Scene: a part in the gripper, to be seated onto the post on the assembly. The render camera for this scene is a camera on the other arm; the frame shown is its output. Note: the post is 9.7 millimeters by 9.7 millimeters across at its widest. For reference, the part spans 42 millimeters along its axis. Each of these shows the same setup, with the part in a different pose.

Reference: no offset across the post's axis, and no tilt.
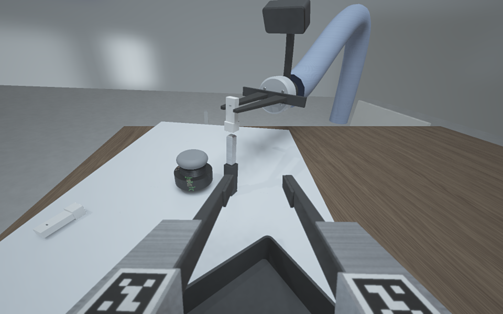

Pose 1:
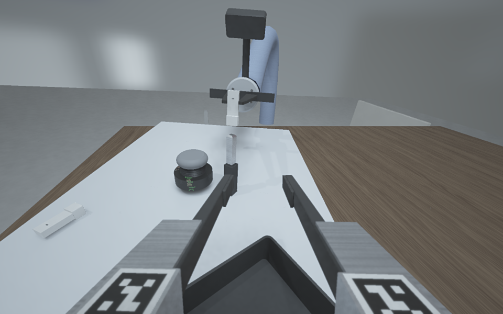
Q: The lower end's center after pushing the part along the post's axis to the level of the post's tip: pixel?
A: [232, 134]

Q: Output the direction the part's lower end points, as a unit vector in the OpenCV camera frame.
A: [-0.07, 0.92, 0.38]

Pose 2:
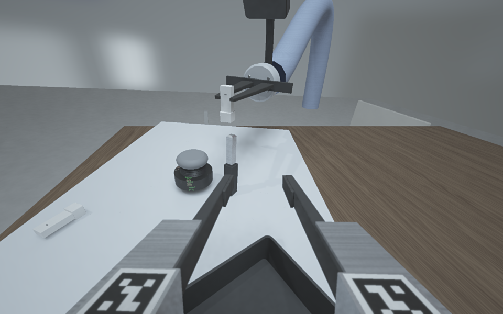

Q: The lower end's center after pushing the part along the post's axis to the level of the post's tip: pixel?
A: [227, 134]

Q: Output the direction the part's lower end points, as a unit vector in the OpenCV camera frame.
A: [-0.03, 0.87, 0.49]

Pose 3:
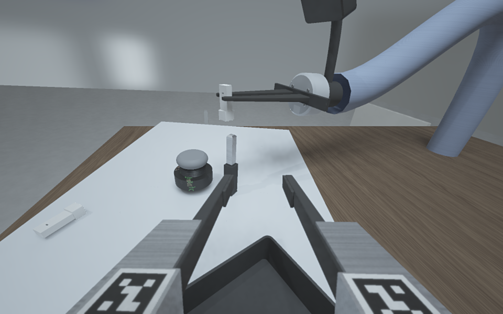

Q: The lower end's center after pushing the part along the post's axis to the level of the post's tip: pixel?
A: [226, 133]

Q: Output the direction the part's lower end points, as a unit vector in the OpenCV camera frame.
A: [-0.02, 0.89, 0.46]

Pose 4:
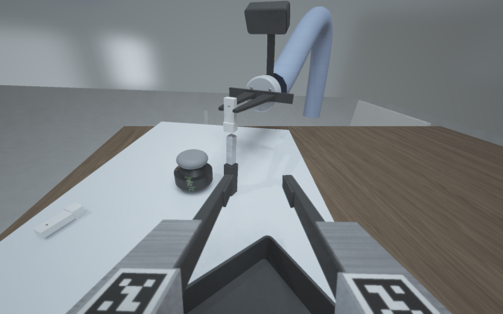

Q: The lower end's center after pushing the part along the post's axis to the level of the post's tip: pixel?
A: [230, 134]

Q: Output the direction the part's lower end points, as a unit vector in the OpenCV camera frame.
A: [-0.04, 0.88, 0.47]

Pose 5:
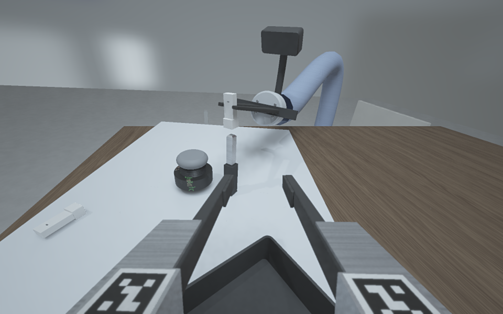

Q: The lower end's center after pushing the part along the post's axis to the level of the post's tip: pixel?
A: [231, 135]

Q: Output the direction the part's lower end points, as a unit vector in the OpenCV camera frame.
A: [-0.02, 0.89, 0.46]
